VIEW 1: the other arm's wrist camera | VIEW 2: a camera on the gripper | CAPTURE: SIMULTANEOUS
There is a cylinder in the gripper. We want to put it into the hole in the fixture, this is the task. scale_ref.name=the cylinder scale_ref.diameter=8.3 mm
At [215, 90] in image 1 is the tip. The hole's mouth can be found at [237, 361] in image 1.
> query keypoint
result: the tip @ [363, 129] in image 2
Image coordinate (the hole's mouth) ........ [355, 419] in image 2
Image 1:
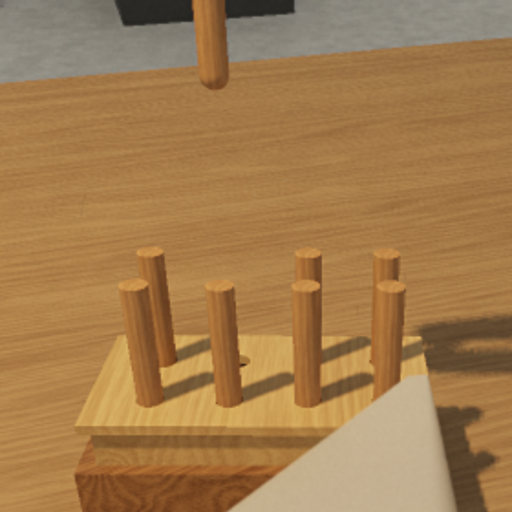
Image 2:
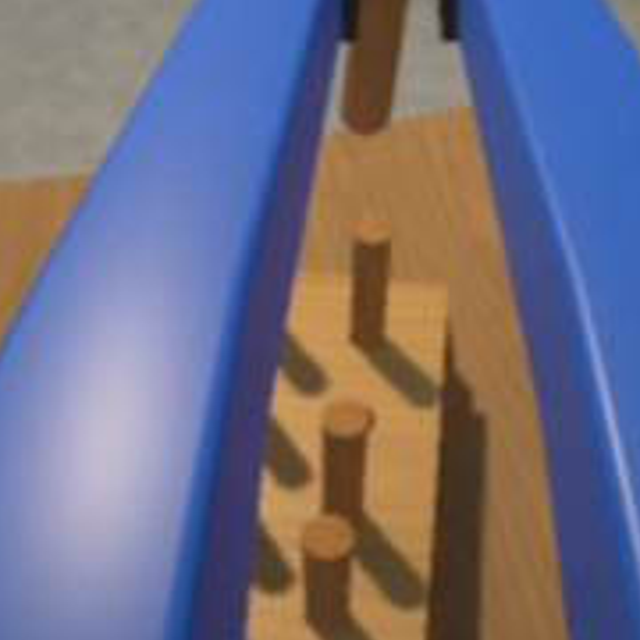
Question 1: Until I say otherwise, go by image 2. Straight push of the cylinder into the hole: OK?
No. Swing the cylinder's rear end 3.9° left, pivoting on its tip. Shift the cylinder 1.0 mm right. Then push it straight in.
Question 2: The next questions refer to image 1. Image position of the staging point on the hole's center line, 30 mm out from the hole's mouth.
[231, 279]
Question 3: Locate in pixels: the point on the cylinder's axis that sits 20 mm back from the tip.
[209, 8]
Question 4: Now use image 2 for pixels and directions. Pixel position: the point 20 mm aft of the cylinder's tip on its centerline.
[376, 28]
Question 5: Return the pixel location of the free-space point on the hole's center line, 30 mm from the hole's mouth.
[359, 342]
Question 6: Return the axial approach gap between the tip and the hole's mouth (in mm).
86.7 mm
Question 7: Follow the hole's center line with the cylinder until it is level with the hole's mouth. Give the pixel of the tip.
[350, 417]
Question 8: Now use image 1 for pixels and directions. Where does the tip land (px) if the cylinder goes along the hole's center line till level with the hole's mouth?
[236, 362]
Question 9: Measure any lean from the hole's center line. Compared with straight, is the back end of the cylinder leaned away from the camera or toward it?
Away from the camera
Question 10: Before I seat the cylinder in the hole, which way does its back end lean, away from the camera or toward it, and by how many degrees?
Away from the camera, by 3.9 degrees.
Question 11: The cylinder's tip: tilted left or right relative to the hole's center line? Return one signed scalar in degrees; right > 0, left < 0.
-0.2
